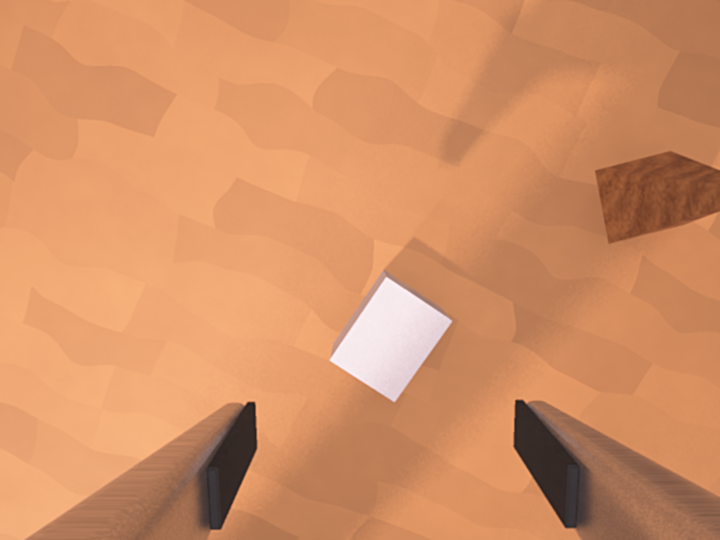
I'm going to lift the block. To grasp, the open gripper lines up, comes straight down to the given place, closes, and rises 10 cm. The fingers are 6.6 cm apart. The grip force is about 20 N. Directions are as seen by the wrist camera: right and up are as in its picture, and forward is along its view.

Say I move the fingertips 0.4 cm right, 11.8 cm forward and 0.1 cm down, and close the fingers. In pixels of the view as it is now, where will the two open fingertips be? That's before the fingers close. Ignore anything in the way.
(315, 348) and (442, 347)

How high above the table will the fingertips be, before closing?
1.7 cm

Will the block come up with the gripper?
Yes
